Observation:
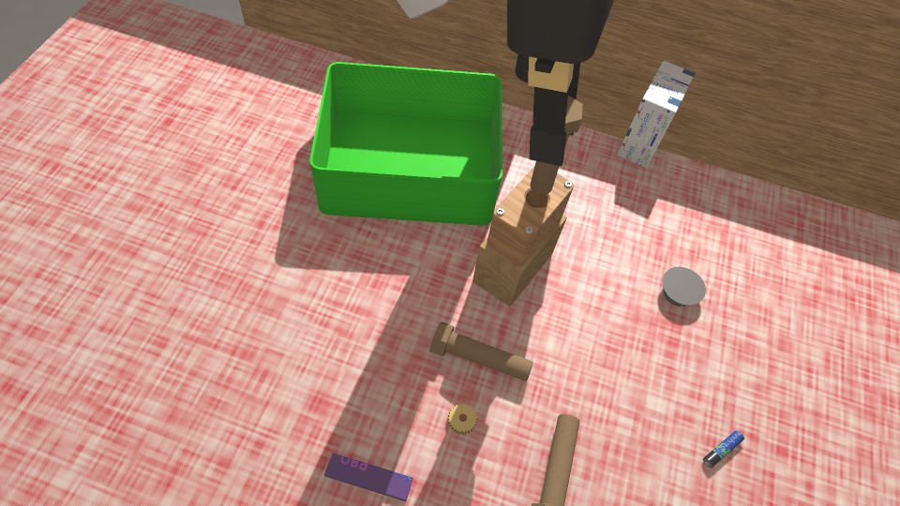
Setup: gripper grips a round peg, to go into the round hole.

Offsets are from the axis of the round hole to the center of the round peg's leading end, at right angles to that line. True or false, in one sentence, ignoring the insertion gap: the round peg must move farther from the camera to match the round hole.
False, it must not move farther from the camera.
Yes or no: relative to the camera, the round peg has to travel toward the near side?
Yes
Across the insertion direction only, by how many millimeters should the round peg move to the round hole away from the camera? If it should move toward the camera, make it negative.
-6 mm
